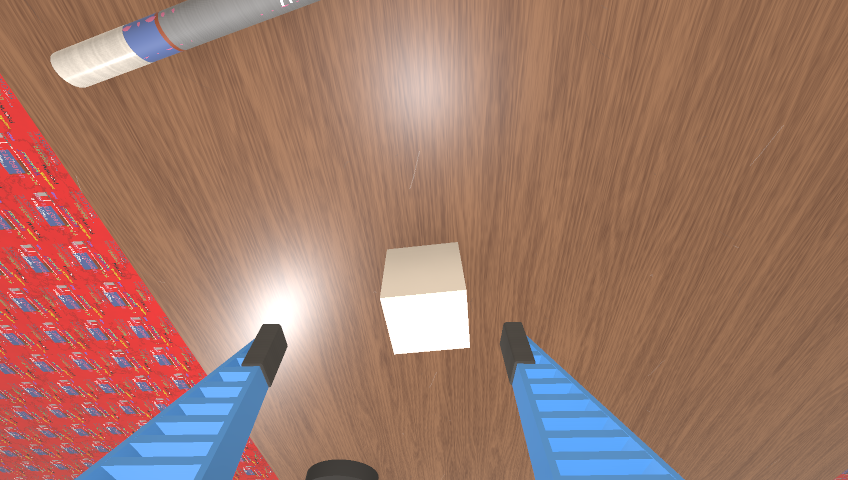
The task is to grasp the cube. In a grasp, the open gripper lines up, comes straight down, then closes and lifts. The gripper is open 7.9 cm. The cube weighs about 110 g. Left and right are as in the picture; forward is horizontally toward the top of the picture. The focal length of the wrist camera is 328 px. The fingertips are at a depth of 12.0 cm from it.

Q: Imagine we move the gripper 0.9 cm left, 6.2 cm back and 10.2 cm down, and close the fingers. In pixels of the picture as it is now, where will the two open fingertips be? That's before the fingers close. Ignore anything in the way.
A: [340, 283] and [449, 282]

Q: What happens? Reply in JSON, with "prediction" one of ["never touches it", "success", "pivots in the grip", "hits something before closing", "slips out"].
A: {"prediction": "hits something before closing"}

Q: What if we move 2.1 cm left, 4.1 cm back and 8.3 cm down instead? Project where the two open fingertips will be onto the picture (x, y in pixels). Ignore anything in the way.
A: [311, 277] and [433, 277]

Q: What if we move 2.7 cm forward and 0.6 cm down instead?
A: [273, 266] and [507, 264]

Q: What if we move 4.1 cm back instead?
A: [306, 400] and [489, 398]

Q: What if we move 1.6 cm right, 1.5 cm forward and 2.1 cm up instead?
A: [304, 356] and [578, 353]

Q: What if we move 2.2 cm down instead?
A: [303, 293] and [490, 292]

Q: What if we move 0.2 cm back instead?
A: [286, 338] and [500, 336]

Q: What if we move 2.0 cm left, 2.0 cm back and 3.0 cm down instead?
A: [274, 315] and [441, 314]
